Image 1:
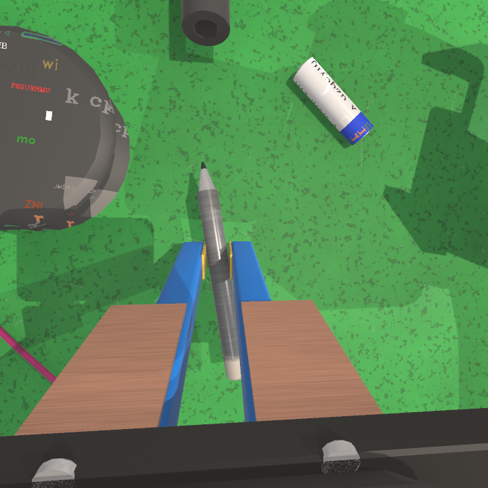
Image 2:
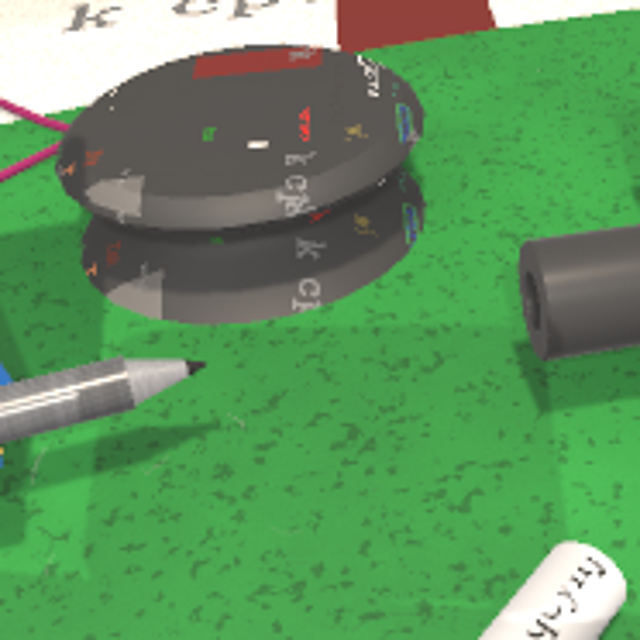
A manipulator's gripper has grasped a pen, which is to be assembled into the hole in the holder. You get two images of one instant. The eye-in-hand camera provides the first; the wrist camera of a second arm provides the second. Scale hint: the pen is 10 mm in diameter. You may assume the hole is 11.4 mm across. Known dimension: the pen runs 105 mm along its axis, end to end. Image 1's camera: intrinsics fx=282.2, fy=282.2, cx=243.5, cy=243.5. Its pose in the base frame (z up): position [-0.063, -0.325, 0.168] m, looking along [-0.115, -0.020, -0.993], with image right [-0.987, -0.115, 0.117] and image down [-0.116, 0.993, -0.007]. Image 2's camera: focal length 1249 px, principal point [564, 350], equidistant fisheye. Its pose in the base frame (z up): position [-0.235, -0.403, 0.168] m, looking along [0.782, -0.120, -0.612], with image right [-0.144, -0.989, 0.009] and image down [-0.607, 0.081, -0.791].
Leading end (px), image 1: [202, 161]
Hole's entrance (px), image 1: [206, 29]
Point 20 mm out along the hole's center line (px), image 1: [206, 72]
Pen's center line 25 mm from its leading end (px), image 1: [210, 213]
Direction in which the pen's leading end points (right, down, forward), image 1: [-0.16, -0.99, 0.00]
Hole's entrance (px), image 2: [532, 300]
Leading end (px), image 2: [205, 363]
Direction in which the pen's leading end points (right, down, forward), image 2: [0.91, -0.24, 0.33]
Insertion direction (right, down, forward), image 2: [0.96, -0.16, 0.22]
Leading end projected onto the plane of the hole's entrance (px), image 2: [529, 311]
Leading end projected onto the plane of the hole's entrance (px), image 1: [201, 36]
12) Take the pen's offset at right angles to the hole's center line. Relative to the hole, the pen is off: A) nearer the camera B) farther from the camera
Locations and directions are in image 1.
B
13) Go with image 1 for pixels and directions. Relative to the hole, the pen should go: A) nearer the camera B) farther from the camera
A
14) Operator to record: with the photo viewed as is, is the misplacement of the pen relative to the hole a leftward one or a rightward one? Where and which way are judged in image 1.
Leftward
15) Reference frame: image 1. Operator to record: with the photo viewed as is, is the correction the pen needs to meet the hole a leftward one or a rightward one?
Rightward
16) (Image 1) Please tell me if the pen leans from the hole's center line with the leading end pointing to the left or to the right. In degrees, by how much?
8 degrees left
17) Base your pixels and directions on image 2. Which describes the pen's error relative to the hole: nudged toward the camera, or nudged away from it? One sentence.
It's nudged away from the camera.
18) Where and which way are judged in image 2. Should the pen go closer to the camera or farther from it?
Closer
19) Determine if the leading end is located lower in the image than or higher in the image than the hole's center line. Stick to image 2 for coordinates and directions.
Lower
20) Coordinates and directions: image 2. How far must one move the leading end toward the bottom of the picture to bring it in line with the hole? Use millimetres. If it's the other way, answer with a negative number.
-1.9
